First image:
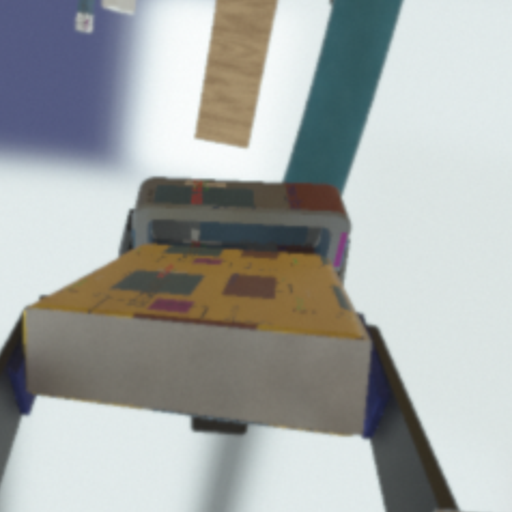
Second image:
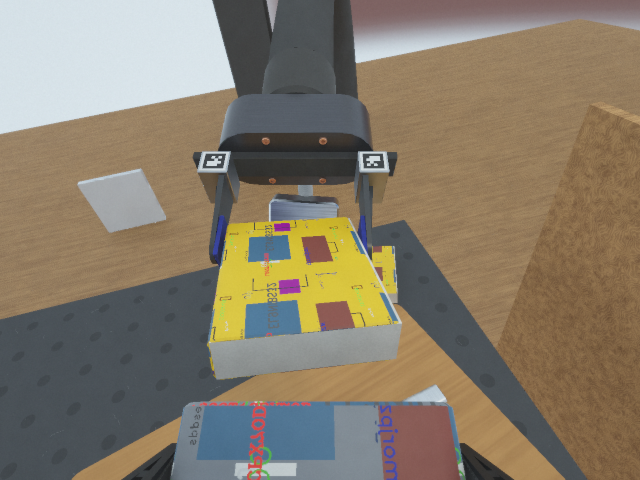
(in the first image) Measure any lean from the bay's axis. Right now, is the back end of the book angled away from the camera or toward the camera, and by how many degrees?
Toward the camera, 29 degrees
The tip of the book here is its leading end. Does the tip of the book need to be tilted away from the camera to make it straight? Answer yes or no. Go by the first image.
no
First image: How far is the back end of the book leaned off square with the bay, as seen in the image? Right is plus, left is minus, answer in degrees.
-6°
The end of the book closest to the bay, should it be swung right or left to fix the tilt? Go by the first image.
It should be swung left.
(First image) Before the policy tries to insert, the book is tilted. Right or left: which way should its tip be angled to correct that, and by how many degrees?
Left, 6 degrees
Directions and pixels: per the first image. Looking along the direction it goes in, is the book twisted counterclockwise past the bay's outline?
Yes.
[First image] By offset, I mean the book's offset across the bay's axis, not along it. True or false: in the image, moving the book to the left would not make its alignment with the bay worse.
False
